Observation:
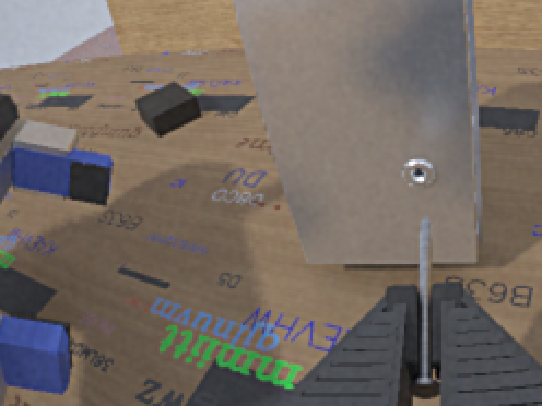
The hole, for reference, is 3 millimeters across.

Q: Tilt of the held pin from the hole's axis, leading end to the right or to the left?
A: left
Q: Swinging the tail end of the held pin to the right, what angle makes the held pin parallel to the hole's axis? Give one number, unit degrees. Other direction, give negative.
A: -3
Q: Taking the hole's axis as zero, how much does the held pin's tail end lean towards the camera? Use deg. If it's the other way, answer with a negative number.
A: 1
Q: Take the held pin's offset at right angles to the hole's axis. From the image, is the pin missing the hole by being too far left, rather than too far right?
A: No
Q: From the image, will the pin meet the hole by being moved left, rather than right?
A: Yes
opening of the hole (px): [418, 174]
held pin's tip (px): [425, 215]
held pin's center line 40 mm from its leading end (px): [425, 347]
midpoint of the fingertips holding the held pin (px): [426, 294]
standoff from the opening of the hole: 17.3 mm
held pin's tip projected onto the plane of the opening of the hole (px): [429, 174]
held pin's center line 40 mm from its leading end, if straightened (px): [412, 348]
